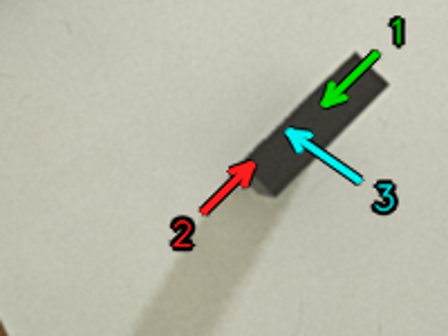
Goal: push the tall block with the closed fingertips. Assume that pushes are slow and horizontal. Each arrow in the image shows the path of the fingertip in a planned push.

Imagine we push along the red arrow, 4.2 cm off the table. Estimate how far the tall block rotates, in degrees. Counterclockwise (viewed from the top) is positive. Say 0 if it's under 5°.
0
